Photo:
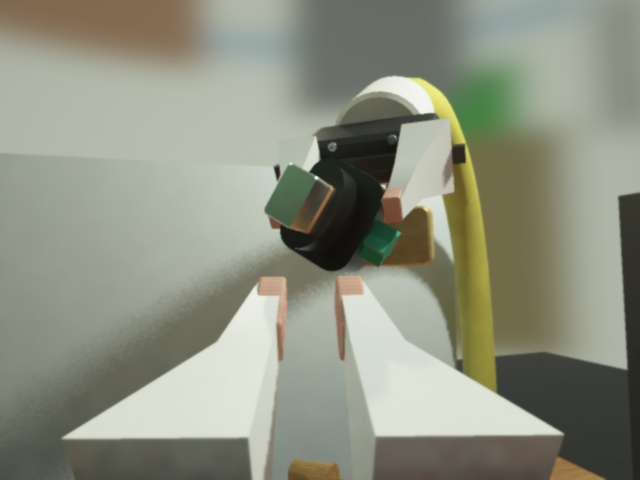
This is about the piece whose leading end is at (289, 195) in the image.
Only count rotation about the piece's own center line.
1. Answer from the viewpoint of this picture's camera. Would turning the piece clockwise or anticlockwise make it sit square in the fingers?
anticlockwise
